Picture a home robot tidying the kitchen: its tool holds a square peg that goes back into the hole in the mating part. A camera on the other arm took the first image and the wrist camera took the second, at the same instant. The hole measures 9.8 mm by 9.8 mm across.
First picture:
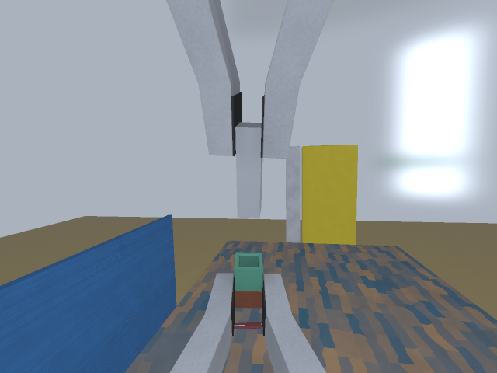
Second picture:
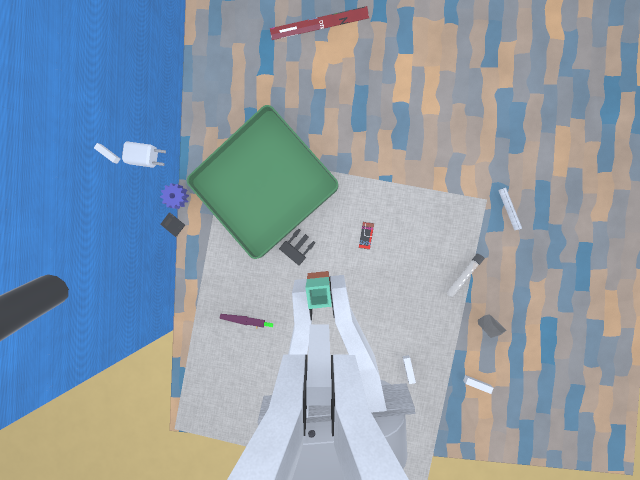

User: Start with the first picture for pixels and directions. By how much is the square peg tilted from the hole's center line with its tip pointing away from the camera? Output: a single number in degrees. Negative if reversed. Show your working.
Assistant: If it were straight, the square peg would be seen about 65° from end-on
It's seen about 58° from end-on
Its back end leans 65 - 58 = 7° toward the camera, so its tip points away from the camera
Answer: 7

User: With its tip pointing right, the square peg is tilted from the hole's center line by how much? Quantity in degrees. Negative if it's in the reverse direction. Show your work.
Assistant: Tip at (249, 212)
30 mm back along its center line: (250, 146)
If it were straight, that would be at (250, 144)
The difference has a component of 0.0 px right
At about 2.52 px/mm, that's 0.0 / 2.52 = 0.0 mm
Its back end leans asin(0.0 / 30) = 0° that way
Answer: 0

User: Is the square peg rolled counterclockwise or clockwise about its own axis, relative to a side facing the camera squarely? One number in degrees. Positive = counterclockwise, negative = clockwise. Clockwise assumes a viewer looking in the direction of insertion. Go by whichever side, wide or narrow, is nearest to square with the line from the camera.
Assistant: -7

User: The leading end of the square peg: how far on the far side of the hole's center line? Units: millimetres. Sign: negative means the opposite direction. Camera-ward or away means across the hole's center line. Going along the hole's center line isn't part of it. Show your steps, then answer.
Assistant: The first picture: tip at (249, 212), hole at (248, 260)
The second picture: tip at (319, 332), hole at (318, 297)
Let g be the gap along the axis, d the offset away from the first picture's camera, and s the offset to the right in the first picture
s ≈ 0.4 mm
In the first picture it looks 20.5 mm out along the axis: 0.81 g + 0.59 d = 20.5
In the second picture it looks 17.2 mm out along the axis: 0.43 g - 0.89 d - 0.15 s = 17.2
Solving: g = 29.2 mm, d = -5.3 mm
Answer: -5.3

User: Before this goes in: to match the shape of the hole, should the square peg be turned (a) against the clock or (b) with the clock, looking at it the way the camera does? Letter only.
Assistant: a

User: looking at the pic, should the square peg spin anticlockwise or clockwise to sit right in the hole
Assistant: anticlockwise

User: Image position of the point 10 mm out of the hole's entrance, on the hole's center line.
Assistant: (248, 243)

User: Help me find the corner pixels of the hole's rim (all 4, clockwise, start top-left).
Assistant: (239, 254), (258, 254), (258, 266), (238, 266)

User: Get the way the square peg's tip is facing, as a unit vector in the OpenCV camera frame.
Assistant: [0.00, 0.90, 0.43]

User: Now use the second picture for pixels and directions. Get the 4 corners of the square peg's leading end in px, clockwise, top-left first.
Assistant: (309, 324), (329, 324), (328, 340), (309, 340)

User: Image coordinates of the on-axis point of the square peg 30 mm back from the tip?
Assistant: (319, 379)

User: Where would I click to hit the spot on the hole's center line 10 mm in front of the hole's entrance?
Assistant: (318, 305)

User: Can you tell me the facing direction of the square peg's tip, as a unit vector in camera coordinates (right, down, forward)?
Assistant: [0.00, -0.37, 0.93]

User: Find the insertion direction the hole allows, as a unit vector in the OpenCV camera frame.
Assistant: [0.02, -0.26, 0.97]

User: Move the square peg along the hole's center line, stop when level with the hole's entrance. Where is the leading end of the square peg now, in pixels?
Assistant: (320, 305)

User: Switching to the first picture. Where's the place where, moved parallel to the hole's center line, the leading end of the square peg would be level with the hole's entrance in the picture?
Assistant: (249, 267)

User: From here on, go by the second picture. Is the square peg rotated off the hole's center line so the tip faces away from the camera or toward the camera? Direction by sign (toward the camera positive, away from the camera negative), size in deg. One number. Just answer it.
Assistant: 7

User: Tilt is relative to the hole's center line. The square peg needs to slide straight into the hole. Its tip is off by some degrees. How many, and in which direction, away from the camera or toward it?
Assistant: 7 degrees, toward the camera.
